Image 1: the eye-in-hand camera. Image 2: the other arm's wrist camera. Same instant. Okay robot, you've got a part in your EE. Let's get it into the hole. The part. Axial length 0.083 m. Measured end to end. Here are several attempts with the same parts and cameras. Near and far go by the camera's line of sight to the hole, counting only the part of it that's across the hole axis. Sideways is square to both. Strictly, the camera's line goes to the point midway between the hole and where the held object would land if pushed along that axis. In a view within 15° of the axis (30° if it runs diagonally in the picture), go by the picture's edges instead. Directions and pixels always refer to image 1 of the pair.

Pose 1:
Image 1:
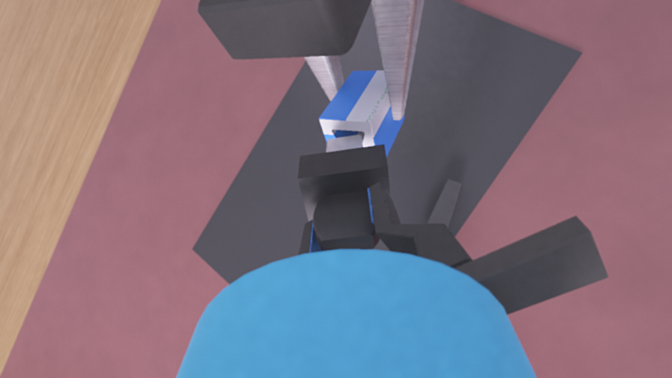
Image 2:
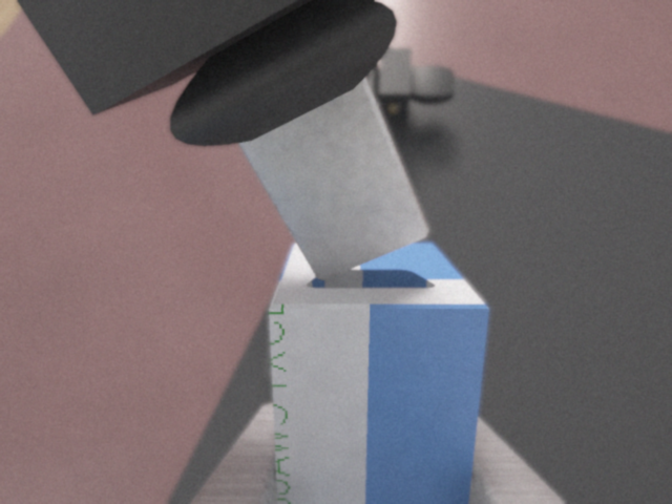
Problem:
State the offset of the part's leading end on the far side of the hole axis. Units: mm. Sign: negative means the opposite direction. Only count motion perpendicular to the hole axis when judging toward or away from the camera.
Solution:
0.5

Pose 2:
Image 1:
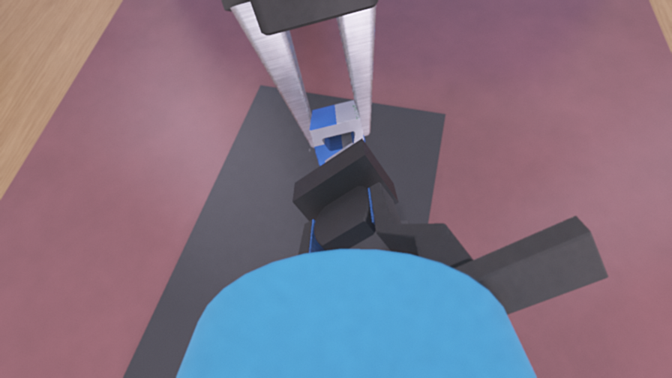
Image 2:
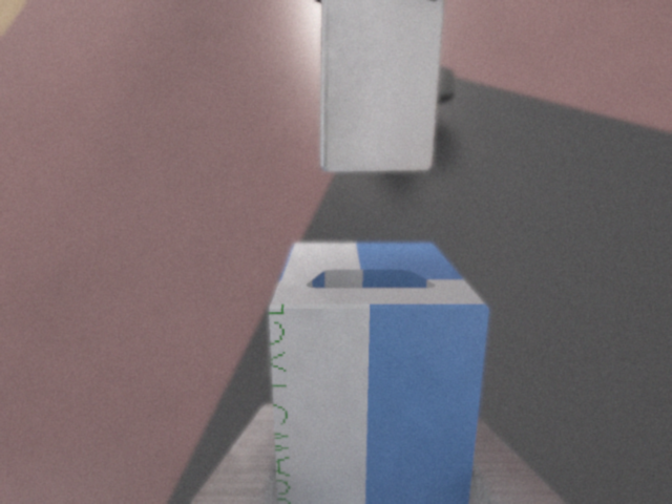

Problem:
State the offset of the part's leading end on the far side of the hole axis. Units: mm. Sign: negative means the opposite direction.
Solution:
3.3

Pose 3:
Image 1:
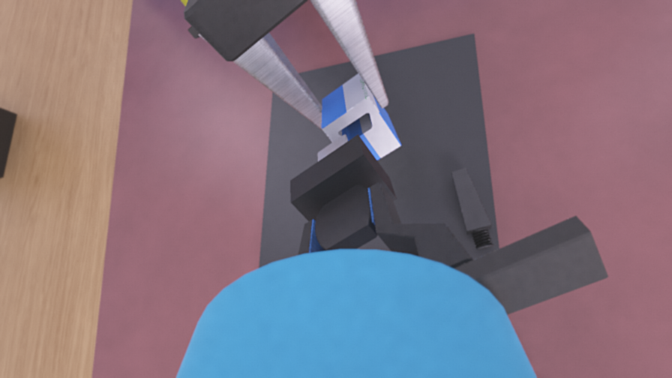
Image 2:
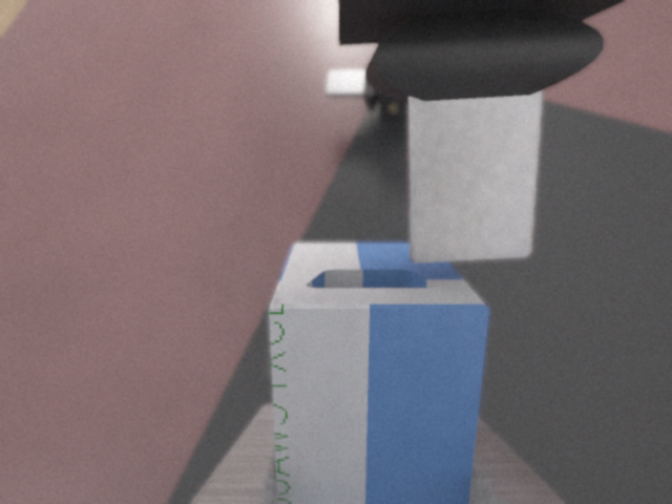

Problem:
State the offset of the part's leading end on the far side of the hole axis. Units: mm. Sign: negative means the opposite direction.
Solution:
8.6

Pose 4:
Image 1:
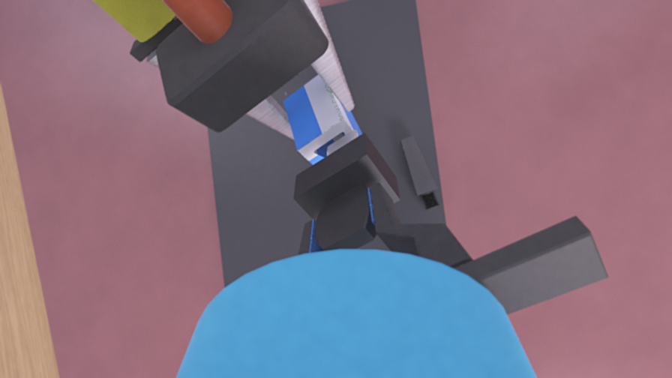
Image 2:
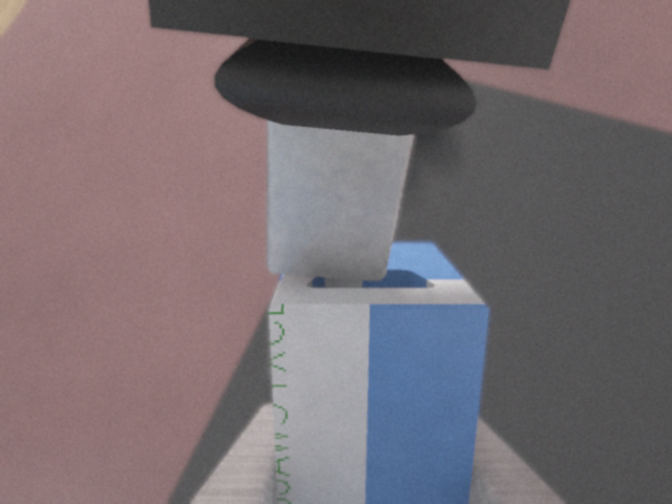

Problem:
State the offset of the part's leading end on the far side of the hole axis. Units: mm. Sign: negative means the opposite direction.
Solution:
-0.3

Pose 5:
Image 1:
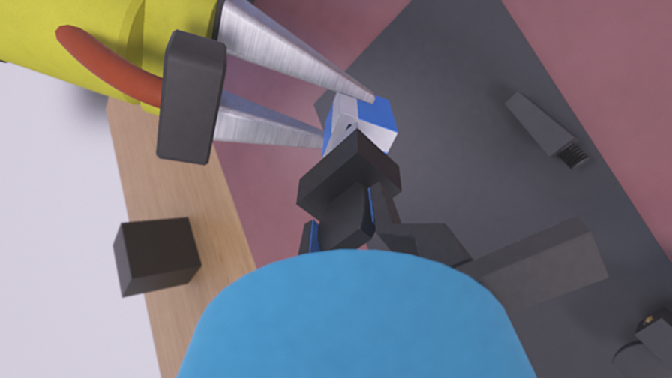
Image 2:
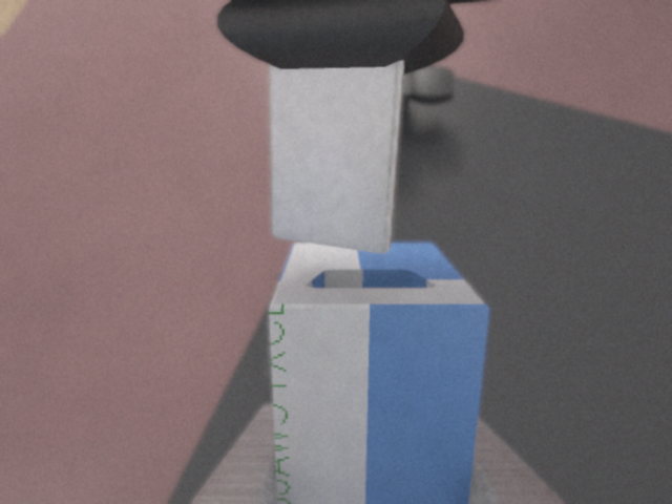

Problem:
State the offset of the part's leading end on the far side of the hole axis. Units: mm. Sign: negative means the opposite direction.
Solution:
-6.3

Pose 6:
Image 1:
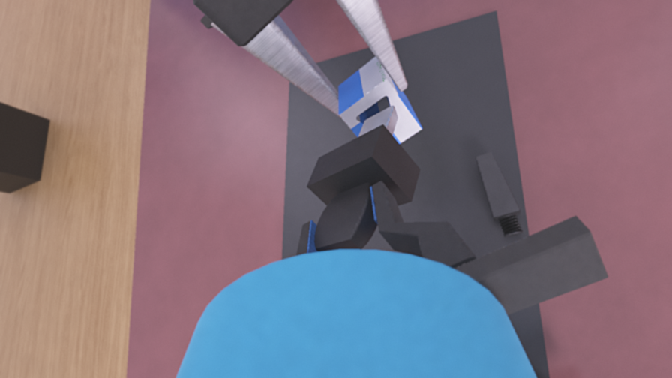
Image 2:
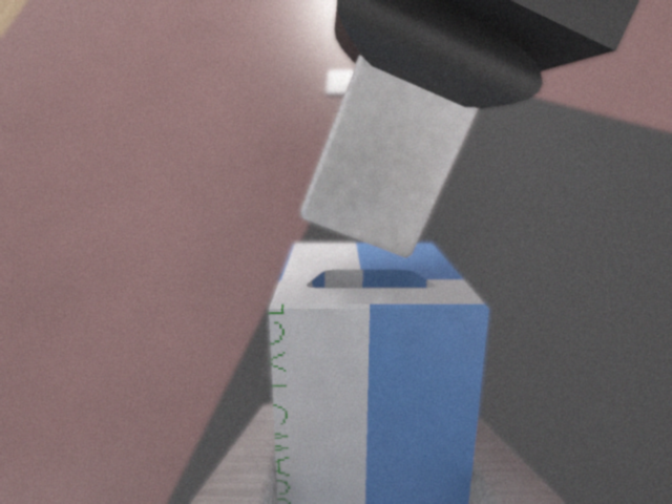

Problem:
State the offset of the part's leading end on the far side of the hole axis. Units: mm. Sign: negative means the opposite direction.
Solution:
1.1
